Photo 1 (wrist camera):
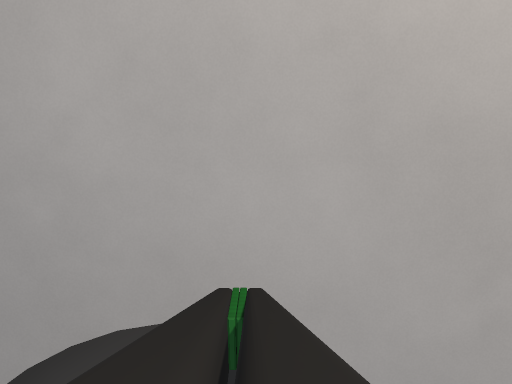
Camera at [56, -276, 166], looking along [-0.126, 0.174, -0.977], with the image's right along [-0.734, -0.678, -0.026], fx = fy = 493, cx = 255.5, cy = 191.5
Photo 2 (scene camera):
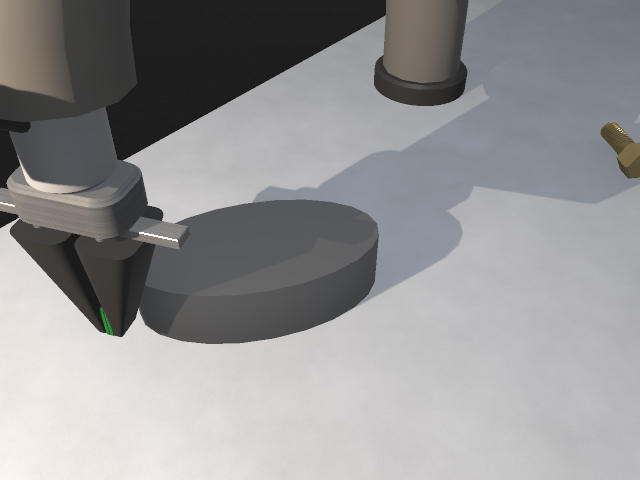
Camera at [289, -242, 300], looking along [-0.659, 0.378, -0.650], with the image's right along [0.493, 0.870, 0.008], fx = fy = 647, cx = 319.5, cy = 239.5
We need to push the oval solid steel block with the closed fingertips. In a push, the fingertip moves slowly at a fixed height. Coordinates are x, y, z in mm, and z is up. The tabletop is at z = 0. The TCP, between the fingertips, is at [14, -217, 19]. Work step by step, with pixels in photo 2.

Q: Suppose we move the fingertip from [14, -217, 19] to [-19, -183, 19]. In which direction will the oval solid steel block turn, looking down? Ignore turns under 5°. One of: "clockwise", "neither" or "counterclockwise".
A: Center of mass: [259, 268]
Path: [117, 325] to [157, 270]
Looking along the push, its line passes 61 mm left of the center of mass.
Pushing on the left turns it clockwise.
Answer: clockwise
